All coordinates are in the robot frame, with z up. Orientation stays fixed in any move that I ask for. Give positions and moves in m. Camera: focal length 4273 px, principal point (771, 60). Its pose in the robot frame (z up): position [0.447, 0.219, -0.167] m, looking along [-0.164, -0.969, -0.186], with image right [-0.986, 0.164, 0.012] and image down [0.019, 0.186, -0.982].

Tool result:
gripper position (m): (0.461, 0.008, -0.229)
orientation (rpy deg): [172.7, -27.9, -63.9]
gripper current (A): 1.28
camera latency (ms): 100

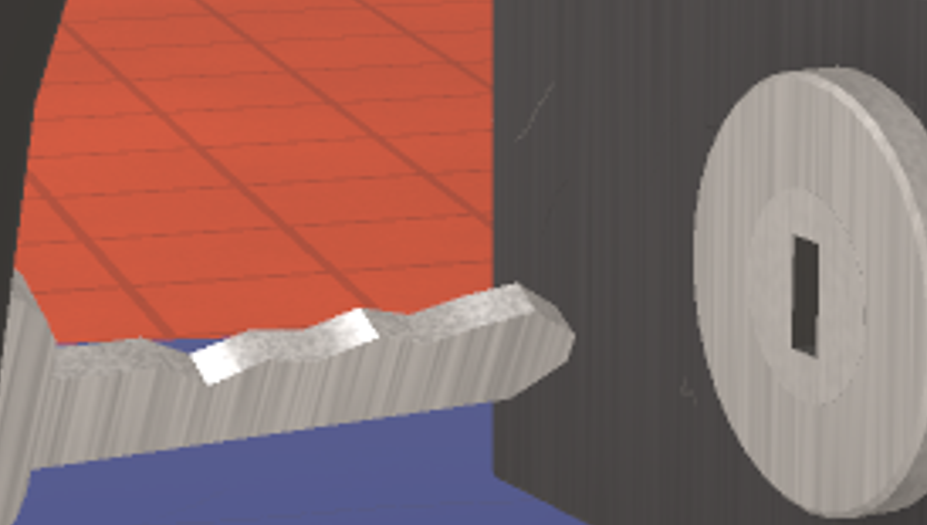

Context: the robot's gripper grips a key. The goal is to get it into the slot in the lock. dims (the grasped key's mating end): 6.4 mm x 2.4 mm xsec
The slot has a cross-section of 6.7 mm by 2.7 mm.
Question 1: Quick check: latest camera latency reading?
100 ms

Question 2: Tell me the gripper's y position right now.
0.008

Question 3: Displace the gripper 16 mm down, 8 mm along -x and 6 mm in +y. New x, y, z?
(0.453, 0.014, -0.245)

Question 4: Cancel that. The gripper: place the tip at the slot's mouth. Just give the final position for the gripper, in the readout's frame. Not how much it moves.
(0.446, 0.002, -0.229)
